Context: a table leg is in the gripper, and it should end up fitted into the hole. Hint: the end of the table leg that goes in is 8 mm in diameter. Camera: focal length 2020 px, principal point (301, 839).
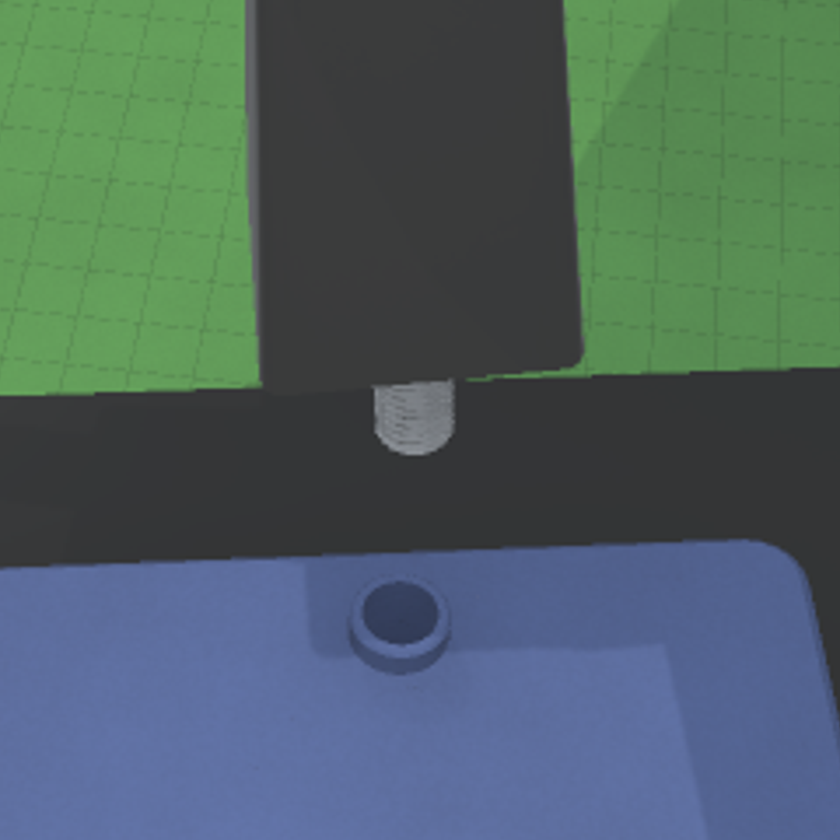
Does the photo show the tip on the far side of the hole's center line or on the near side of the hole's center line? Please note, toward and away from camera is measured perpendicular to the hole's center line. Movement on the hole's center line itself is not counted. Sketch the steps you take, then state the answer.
Tip at (415, 425), hole at (400, 613)
Gap along the axis ≈ 24.2 mm
Pushed straight in, it lands at (401, 571)
Its miss has a component of 41.4 px to the far side
Scale that way ≈ 7.45 px/mm
Offset = 41.4 / 7.45 = 5.6 mm
Answer: Far side
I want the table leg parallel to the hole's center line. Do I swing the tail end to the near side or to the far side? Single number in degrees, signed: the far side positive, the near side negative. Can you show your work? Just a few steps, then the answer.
Tip at (415, 425)
30 mm back along its center line: (407, 199)
If it were straight, that would be at (437, 196)
The difference has a component of 4.4 px to the near side
At about 8.33 px/mm, that's 4.4 / 8.33 = 0.5 mm
Its tail end leans asin(0.5 / 30) = 1° that way, so its tip points to the far side
Answer: 1
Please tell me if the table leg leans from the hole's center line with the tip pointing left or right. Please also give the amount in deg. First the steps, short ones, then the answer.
Tip at (415, 425)
30 mm back along its center line: (407, 199)
If it were straight, that would be at (437, 196)
The difference has a component of 29.1 px left
At about 11.55 px/mm, that's 29.1 / 11.55 = 2.5 mm
Its tail end leans asin(2.5 / 30) = 5° that way, so its tip points right
Answer: Right, 5 degrees
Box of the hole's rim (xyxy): [362, 581, 438, 644]
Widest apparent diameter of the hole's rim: 77 px
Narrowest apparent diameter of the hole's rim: 63 px
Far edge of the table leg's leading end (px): (417, 396)
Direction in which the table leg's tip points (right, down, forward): [0.07, 0.47, 0.88]
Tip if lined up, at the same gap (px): (414, 469)
